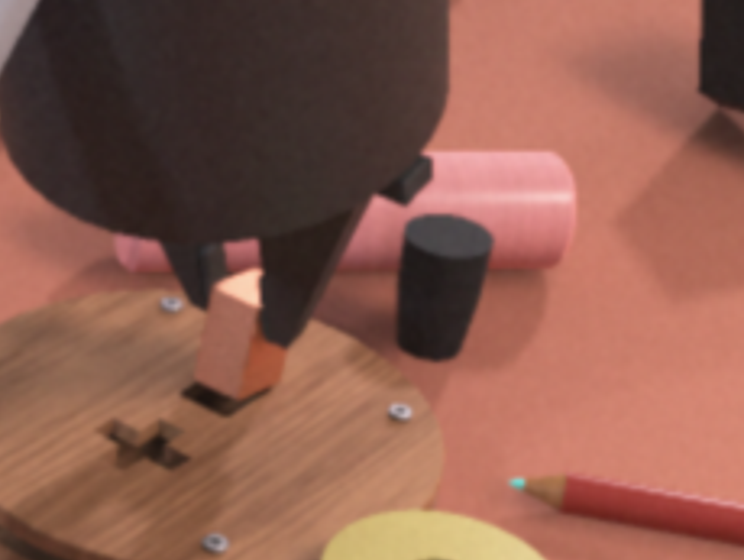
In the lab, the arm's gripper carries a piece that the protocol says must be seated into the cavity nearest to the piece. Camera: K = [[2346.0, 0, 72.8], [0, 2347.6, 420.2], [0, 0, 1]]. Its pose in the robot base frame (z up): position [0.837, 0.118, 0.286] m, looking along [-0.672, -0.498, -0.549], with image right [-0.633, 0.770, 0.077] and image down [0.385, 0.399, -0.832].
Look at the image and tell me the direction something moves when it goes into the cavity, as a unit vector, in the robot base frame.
[0.00, 0.00, -1.00]
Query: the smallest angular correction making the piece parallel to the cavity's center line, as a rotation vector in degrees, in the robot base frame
[0, 9, 0]
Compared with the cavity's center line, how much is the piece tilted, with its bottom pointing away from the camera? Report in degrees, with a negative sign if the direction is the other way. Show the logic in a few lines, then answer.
If it were straight, the piece would be seen about 58° from end-on
It's seen about 66° from end-on
Its tail end leans 66 - 58 = 8° away from the camera, so its bottom points toward the camera
Final answer: -8
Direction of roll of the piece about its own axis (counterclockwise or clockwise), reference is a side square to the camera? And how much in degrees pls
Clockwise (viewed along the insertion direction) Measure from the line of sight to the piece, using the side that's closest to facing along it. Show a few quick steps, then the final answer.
Across its bottom, its midline runs from (213,368) to (260,390)
Square to the camera, that would run from (208,372) to (265,385)
So it's rolled about 30° clockwise
Final answer: clockwise, 30 degrees
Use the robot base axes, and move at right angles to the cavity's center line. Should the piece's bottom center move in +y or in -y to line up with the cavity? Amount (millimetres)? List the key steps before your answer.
Move right ≈ -1.9 mm, along [-0.53, 0.85, 0.00]
Move away from the camera ≈ -2.7 mm, along [-0.85, -0.53, 0.00]
y: -1.9 × 0.85 + -2.7 × -0.53 = -0.2 mm
Final answer: -y, 0.2 mm
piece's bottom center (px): (237,379)
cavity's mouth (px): (226,390)
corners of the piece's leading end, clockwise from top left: (190,377), (235,358), (282,381), (238,400)
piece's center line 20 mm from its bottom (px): (256,290)
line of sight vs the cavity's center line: 58 degrees
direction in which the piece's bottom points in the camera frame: [-0.17, 0.88, 0.44]
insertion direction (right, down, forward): [-0.08, 0.83, 0.55]
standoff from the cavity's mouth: 1.4 mm
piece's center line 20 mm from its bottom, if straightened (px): (248,295)
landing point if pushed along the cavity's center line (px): (236,385)
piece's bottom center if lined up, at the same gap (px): (226,384)
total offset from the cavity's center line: 3.3 mm
